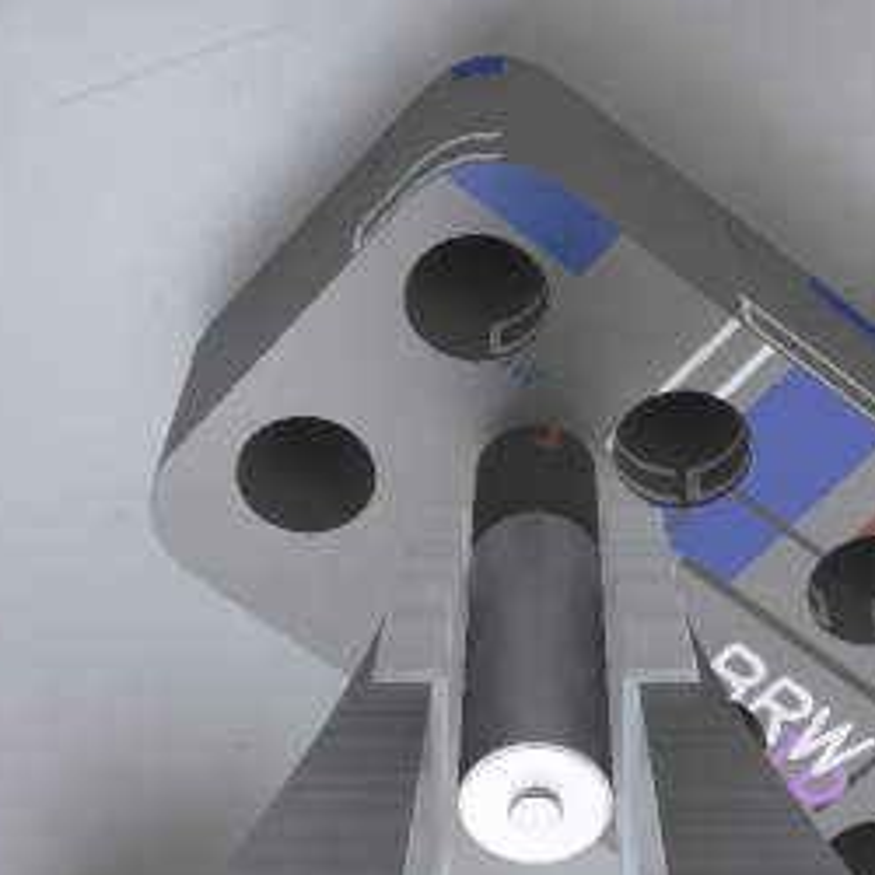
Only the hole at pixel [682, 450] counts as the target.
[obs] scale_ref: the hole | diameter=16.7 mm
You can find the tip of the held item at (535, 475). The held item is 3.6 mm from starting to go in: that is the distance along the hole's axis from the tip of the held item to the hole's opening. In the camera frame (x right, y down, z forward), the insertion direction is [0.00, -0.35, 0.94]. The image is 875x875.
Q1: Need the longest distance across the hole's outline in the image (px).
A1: 141 px
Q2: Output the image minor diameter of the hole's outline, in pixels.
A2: 118 px
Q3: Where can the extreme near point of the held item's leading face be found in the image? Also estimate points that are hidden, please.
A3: (531, 423)
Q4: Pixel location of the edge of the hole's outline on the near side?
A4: (679, 390)
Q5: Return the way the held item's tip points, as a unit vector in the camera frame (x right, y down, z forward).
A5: [0.00, -0.34, 0.94]
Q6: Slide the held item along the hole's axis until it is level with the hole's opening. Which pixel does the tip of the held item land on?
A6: (535, 456)
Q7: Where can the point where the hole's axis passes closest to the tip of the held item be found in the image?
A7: (684, 468)
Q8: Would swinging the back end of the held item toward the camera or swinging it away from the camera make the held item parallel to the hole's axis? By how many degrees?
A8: away, 1°
